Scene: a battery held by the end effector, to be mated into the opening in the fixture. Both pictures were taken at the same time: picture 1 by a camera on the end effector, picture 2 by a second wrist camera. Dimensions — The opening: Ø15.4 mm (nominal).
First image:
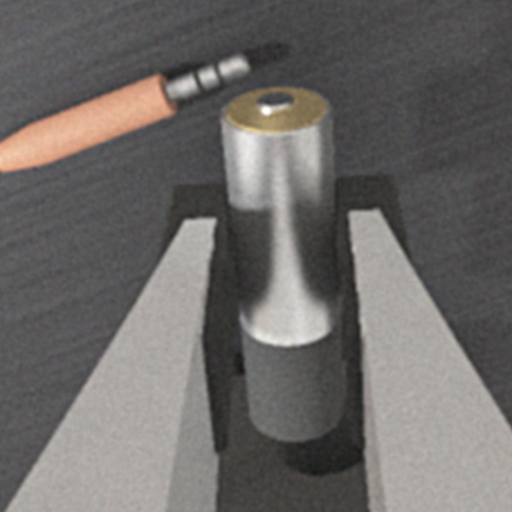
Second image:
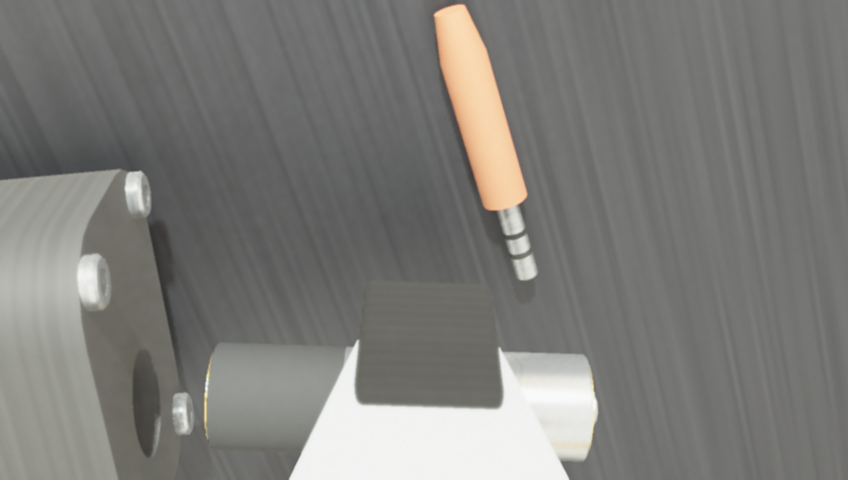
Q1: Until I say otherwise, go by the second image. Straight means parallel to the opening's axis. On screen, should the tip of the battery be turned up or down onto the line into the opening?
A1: down

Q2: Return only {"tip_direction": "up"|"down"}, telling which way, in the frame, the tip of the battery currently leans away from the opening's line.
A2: {"tip_direction": "up"}

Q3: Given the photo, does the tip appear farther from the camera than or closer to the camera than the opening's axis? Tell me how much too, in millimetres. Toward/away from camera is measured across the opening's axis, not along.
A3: 5.5 mm closer

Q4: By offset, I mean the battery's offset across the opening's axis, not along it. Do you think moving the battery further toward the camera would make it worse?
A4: Yes
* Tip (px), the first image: (296, 408)
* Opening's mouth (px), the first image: (326, 440)
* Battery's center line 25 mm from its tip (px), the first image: (287, 269)
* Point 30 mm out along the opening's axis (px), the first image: (294, 277)
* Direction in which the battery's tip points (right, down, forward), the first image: [0.06, 0.91, 0.41]
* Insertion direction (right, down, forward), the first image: [0.17, 0.92, 0.35]
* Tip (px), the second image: (214, 395)
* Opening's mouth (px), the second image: (147, 402)
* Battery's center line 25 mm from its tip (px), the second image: (400, 401)
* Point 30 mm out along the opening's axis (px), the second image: (361, 381)
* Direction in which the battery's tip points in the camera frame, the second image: [-1.00, -0.03, -0.02]
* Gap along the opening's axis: 10.4 mm
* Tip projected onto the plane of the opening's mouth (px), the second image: (136, 403)
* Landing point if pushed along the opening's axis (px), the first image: (308, 463)

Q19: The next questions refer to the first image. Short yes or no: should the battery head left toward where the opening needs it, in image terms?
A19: No

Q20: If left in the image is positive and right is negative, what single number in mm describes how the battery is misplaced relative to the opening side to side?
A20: +3.4 mm

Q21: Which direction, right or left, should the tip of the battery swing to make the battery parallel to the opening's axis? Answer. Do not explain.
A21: Right

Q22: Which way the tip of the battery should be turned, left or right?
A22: It should be turned to the right.
